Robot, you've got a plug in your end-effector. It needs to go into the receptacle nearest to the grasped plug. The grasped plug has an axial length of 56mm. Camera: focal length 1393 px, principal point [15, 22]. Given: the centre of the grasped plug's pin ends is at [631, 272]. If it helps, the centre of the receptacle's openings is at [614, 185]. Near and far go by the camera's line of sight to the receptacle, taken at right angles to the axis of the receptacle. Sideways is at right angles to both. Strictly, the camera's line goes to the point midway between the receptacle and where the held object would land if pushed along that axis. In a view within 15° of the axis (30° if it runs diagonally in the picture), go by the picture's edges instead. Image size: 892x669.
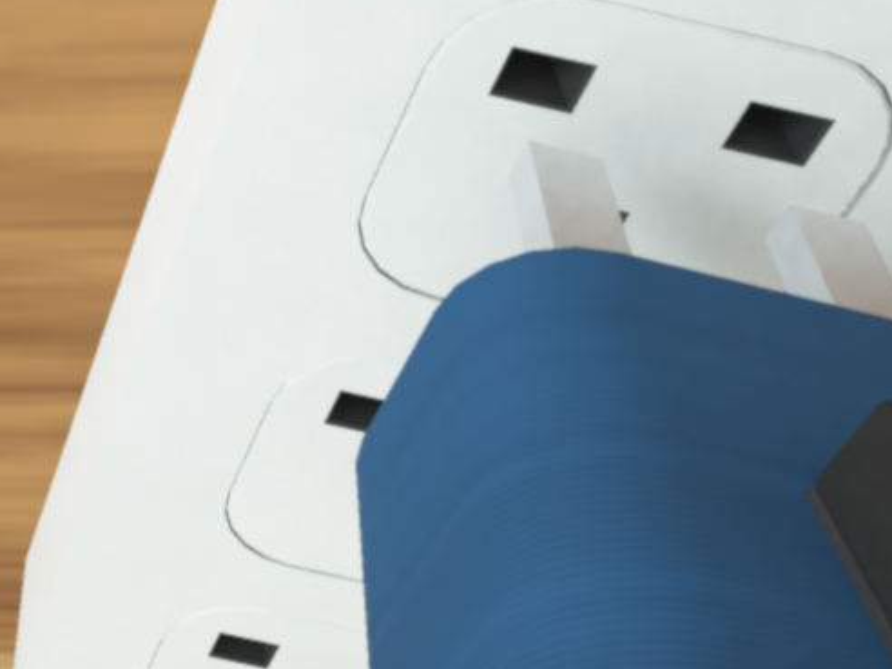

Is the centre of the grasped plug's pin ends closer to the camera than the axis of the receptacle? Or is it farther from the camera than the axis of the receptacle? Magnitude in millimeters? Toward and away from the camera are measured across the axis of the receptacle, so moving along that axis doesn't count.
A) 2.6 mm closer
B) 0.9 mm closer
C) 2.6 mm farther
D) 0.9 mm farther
B

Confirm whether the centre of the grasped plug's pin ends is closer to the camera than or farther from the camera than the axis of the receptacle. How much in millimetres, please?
0.9 mm closer

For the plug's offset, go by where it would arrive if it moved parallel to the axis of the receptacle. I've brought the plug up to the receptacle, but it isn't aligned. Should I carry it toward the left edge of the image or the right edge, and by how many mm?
The right edge, 1.2 mm

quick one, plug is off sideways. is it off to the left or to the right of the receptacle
to the left

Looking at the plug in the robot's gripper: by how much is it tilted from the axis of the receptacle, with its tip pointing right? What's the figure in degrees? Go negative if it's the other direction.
3

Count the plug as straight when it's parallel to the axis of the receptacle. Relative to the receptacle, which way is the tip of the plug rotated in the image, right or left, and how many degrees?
Right, 3 degrees

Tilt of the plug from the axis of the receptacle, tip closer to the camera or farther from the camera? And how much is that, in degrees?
1° closer
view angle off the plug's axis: 46°
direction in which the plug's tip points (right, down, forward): [0.14, -0.58, 0.80]
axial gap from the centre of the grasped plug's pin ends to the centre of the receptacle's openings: 12.0 mm
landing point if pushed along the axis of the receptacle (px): [598, 182]
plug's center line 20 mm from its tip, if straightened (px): [700, 458]
